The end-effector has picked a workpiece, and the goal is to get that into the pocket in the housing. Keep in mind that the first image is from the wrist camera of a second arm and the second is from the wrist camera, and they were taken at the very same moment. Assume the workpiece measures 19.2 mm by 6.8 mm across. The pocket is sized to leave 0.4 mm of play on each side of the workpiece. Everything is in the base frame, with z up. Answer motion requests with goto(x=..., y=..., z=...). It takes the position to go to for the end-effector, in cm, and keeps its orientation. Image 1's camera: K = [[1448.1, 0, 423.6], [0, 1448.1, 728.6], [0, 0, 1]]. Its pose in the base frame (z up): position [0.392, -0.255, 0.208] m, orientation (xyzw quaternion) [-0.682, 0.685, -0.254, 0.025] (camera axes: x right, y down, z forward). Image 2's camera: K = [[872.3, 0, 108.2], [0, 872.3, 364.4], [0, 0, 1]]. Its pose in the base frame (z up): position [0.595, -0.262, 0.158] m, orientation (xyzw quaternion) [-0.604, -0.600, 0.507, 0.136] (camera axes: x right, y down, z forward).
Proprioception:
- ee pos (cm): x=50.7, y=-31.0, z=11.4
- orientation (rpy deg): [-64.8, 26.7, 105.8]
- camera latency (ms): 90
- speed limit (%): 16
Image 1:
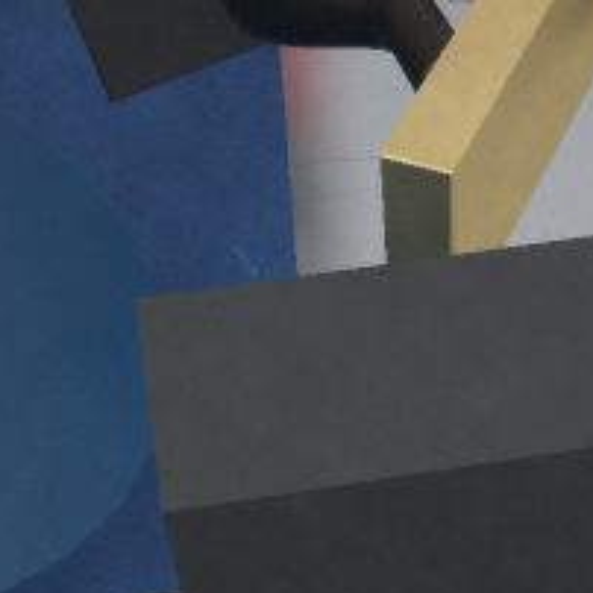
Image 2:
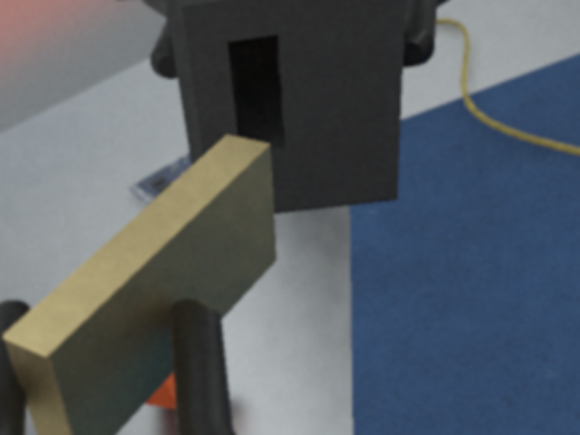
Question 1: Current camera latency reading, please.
90 ms
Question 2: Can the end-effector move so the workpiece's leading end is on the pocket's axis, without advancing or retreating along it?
goto(x=50.7, y=-30.8, z=11.5)
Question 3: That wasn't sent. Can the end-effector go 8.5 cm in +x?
goto(x=59.2, y=-31.0, z=11.4)
